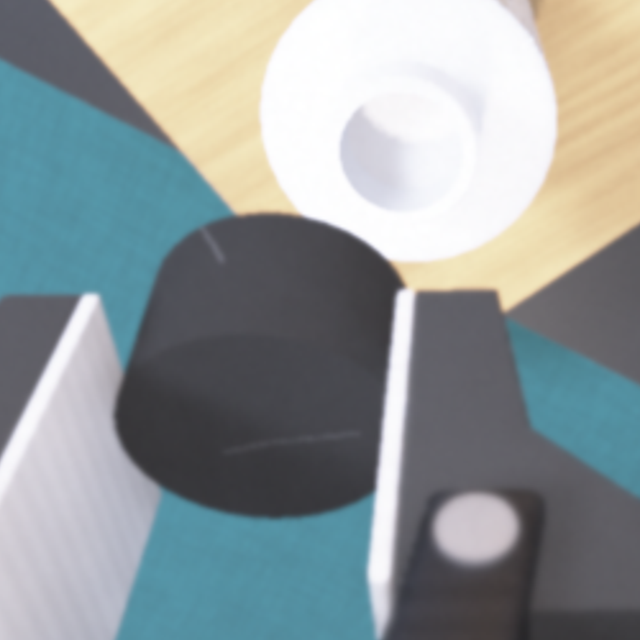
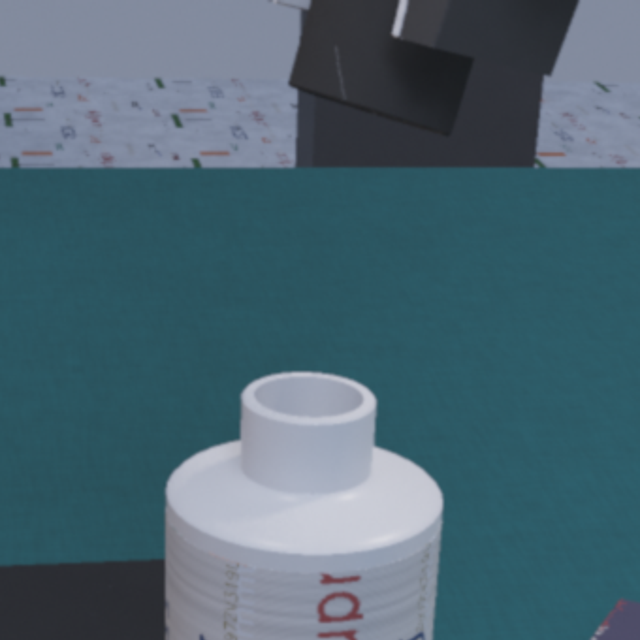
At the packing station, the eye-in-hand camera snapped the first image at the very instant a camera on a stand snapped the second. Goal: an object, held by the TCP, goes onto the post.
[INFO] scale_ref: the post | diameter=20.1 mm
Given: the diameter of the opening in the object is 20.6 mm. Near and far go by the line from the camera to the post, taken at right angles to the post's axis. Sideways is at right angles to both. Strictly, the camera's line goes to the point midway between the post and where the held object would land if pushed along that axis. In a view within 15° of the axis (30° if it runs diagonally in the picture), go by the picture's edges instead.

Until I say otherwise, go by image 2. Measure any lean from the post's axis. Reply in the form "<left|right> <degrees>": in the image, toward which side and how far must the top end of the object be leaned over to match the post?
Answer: left 14

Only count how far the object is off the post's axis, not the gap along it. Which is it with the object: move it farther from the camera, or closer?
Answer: Move it farther from the camera, 3.9 mm.

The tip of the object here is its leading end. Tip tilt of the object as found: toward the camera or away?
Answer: As found, the tip is tilted 14° toward the camera.

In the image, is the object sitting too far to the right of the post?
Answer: Yes

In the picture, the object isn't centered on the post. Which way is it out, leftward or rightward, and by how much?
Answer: Rightward, 6.5 mm

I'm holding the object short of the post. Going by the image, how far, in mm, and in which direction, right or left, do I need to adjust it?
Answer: 6.5 mm, left
